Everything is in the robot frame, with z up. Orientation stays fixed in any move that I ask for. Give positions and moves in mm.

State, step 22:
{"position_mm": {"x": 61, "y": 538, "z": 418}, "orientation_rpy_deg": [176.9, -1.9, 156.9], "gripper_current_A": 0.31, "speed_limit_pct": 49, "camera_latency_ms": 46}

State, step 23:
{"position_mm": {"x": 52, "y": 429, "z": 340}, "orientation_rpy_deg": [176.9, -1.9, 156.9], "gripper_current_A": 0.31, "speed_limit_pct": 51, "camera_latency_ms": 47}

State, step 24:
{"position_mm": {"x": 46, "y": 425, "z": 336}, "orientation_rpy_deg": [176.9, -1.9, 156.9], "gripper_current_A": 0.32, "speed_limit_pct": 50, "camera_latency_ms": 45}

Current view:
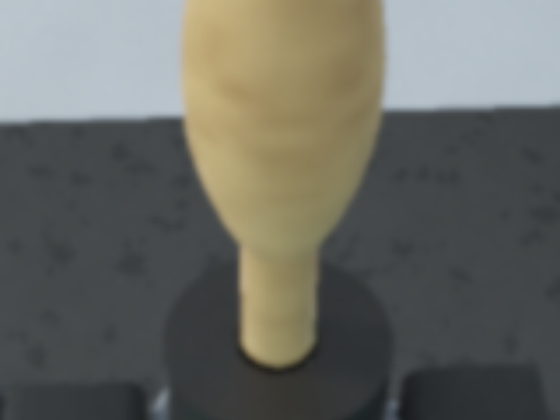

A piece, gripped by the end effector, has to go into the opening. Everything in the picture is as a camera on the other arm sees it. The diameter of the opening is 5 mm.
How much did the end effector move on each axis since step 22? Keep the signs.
{"x": -15, "y": -113, "z": -82}
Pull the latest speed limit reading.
50%
